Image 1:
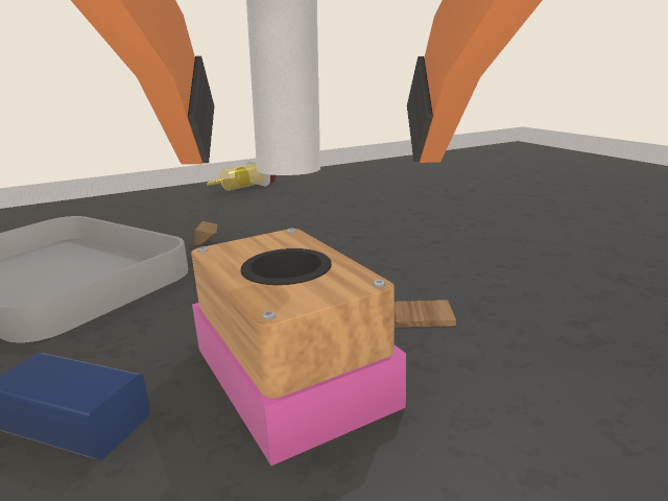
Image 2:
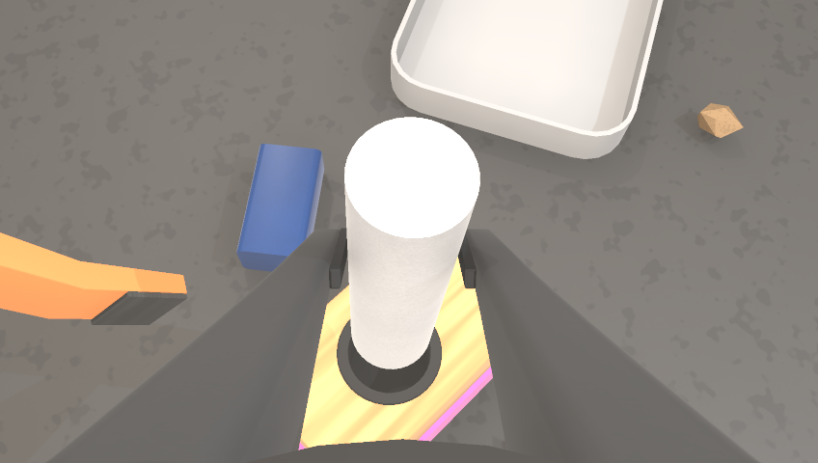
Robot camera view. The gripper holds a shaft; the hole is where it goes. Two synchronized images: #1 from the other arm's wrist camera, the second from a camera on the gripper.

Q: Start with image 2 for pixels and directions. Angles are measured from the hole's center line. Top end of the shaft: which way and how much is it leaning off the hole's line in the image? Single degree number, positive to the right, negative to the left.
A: 2°
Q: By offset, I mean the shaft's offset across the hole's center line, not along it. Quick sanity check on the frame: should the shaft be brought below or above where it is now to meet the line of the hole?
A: Above
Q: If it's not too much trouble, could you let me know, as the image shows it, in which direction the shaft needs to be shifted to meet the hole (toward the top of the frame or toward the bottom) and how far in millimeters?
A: Toward the top of the frame, 4 mm
